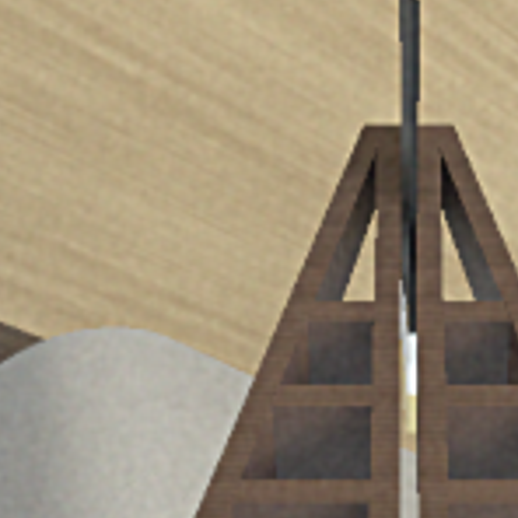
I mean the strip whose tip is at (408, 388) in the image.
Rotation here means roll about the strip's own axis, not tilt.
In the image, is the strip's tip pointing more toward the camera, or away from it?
away
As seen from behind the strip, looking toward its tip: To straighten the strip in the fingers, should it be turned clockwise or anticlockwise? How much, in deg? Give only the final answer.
clockwise, 4°
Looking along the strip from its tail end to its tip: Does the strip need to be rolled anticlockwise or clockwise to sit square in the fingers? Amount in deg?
clockwise, 4°
